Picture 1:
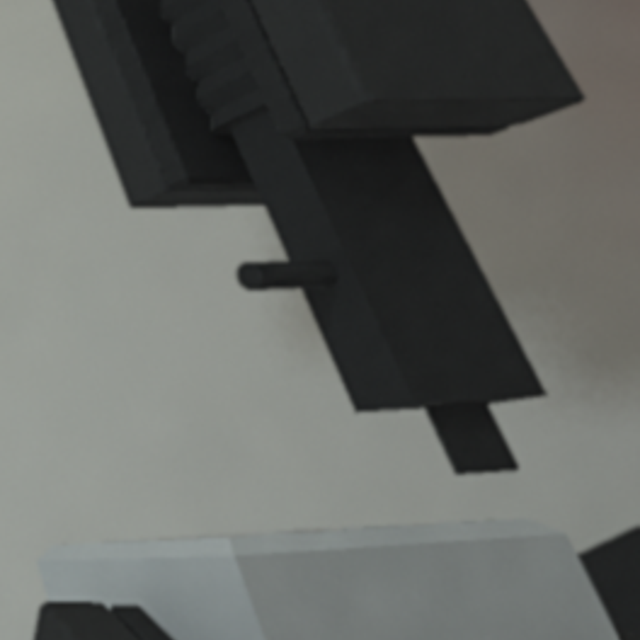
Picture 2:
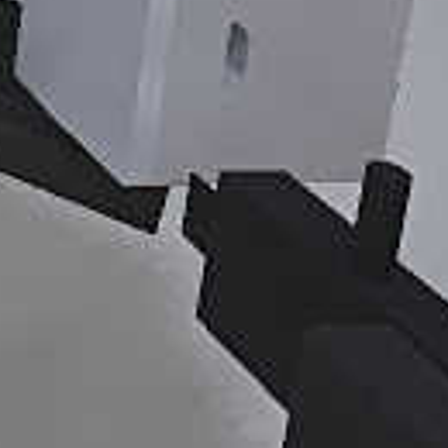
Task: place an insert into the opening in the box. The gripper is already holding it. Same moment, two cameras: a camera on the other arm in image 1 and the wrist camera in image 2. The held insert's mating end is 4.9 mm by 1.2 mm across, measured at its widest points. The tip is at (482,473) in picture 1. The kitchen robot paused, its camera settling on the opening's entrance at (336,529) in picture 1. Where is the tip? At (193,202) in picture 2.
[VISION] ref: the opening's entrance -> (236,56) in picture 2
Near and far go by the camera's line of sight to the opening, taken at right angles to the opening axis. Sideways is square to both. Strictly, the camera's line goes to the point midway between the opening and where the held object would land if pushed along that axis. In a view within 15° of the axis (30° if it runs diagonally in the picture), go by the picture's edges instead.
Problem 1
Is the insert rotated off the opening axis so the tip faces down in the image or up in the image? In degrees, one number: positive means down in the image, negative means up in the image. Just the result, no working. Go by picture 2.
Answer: 0
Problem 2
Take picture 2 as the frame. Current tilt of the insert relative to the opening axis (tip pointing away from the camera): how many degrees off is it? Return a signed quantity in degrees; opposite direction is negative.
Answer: 0
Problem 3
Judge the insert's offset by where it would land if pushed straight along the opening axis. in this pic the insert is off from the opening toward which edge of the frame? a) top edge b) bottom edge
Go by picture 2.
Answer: b
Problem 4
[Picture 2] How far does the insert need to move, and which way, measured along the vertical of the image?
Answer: 9.6 mm toward the top
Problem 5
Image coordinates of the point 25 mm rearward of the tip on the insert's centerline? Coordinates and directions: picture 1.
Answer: (326,146)
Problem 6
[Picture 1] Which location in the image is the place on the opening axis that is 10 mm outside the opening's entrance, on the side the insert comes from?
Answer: (277,386)
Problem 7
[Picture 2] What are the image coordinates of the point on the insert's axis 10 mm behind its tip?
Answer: (298,298)
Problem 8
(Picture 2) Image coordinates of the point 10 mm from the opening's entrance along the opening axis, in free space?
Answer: (344,136)
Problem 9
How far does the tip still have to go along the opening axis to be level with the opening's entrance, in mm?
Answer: 3.0 mm
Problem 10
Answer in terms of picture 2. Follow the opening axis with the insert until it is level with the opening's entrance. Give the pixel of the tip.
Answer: (165,176)
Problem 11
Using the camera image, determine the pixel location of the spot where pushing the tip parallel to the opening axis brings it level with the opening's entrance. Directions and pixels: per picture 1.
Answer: (504,519)
